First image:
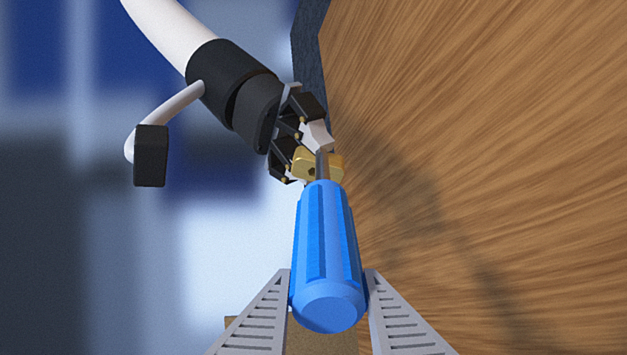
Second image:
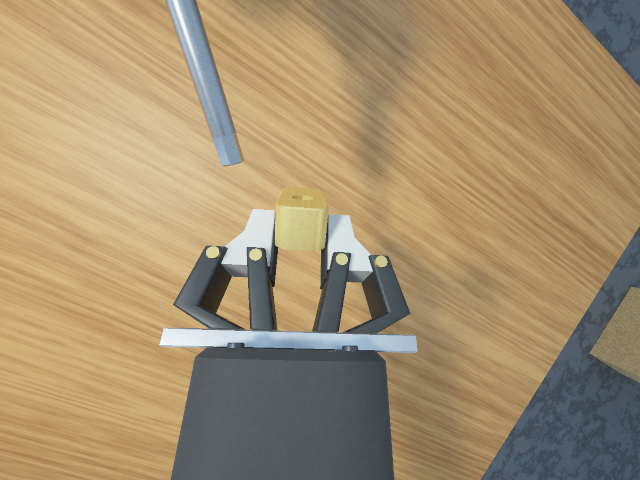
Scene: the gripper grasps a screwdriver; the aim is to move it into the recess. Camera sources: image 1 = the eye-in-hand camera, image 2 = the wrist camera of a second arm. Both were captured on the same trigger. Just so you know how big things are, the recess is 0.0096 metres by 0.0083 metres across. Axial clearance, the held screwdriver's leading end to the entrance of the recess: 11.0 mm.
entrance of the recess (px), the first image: (313, 172)
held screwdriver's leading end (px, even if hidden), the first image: (321, 152)
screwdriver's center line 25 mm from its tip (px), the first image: (322, 167)
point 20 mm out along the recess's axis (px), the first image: (312, 190)
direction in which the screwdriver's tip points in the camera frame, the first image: [0.00, -0.41, 0.91]
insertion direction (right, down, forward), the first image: [0.05, -0.64, 0.76]
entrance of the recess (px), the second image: (302, 197)
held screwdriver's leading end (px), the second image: (233, 164)
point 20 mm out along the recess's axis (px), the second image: (305, 144)
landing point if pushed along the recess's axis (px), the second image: (234, 193)
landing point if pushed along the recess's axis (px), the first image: (321, 143)

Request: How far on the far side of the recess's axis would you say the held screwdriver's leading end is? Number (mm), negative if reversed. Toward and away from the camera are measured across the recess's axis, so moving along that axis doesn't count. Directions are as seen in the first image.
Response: -26.1

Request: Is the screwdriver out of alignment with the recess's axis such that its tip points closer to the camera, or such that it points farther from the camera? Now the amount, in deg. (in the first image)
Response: 16° farther

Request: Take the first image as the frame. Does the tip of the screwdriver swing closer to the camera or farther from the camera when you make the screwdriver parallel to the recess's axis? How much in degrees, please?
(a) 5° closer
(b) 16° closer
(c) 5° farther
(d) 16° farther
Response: b

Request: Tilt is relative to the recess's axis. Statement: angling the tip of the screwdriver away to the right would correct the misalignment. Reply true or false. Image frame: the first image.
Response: true

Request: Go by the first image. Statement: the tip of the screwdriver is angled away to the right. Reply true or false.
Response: false

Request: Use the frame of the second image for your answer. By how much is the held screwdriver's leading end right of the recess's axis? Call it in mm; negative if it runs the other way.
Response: -26.4

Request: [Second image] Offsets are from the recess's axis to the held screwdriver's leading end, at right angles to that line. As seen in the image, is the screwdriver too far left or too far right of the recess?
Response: Too far left
